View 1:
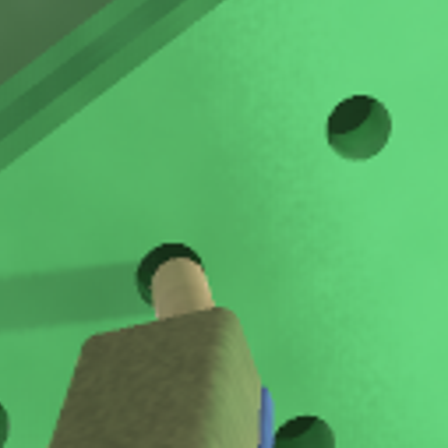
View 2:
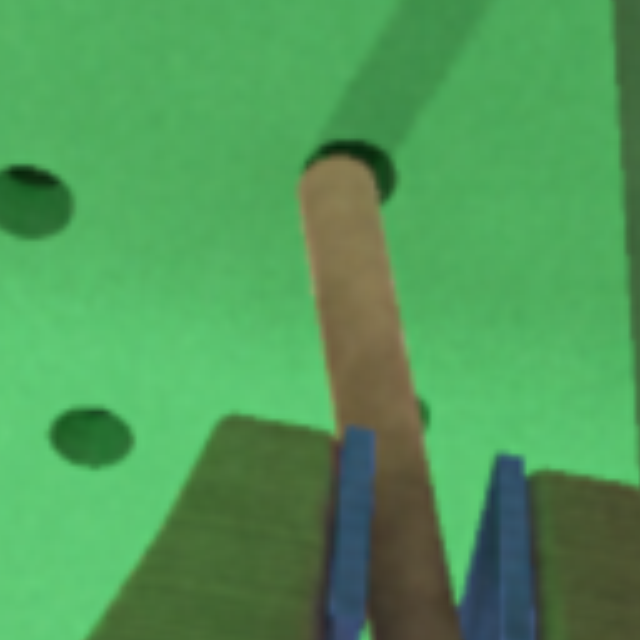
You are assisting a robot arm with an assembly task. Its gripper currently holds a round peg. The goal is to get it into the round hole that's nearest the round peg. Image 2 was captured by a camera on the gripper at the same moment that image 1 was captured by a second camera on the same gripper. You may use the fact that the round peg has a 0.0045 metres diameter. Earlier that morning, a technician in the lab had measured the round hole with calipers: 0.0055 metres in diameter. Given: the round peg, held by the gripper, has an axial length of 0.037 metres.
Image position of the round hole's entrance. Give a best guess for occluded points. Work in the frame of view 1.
(170, 276)

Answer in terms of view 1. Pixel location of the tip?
(178, 285)

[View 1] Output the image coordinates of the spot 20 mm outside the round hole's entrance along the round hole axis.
(214, 445)

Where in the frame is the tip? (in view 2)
(335, 185)

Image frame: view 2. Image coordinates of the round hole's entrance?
(349, 177)

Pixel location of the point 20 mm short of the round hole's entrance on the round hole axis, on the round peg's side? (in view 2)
(338, 413)

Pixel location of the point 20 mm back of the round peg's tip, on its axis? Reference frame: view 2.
(379, 430)

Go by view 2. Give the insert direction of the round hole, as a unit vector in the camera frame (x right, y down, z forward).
[0.02, -0.70, 0.72]

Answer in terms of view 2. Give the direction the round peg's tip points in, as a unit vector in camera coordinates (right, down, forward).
[-0.13, -0.71, 0.69]

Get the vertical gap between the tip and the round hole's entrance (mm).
0.4

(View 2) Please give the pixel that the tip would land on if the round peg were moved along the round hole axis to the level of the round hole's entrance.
(335, 180)

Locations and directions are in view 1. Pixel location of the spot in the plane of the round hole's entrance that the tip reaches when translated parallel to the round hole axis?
(177, 282)

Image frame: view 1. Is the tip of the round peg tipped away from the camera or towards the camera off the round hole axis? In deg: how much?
9° away

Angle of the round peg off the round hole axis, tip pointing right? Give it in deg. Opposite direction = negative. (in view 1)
0
